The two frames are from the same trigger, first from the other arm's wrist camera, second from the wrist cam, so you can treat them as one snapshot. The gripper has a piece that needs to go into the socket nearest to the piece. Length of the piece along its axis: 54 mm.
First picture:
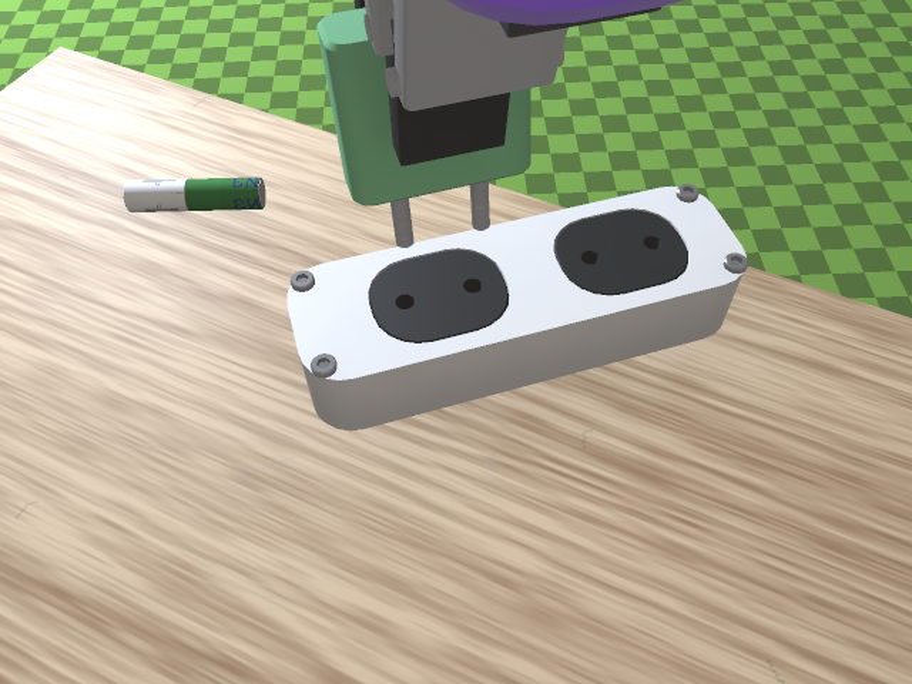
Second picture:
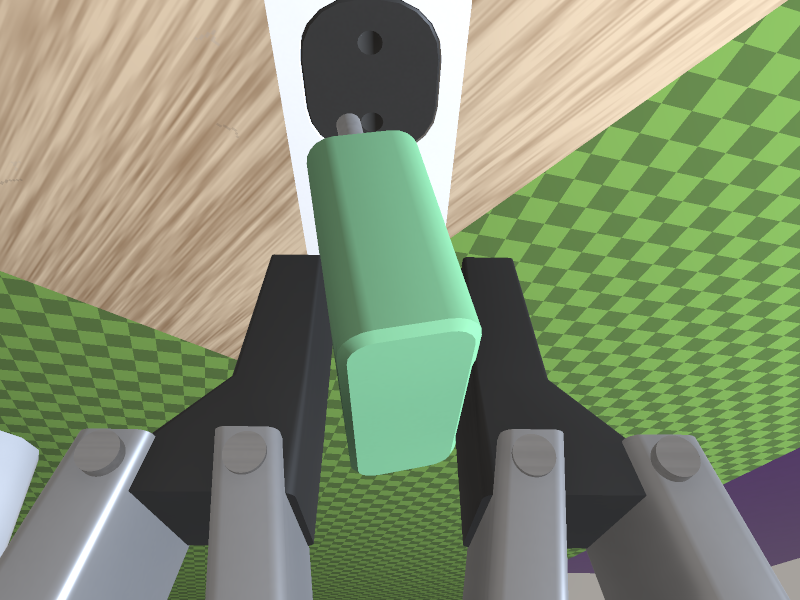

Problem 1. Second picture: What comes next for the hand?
Tilt the piece's tail end 9.1° to the left, pivoting on its tip. Move the piece 4.1 mm to the right and 0.9 mm toward the viewer. Then guide it straight in.
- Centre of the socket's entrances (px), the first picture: [439, 293]
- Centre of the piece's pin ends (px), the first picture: [443, 235]
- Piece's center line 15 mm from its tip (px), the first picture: [438, 182]
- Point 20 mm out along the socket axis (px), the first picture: [436, 241]
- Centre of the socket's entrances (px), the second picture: [371, 84]
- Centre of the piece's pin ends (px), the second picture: [350, 165]
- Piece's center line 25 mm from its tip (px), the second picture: [372, 261]
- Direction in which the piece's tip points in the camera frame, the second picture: [-0.20, -0.78, 0.59]
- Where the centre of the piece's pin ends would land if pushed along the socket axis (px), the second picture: [352, 88]
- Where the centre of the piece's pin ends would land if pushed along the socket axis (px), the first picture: [445, 304]
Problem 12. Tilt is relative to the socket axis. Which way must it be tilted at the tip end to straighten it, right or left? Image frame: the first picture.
left
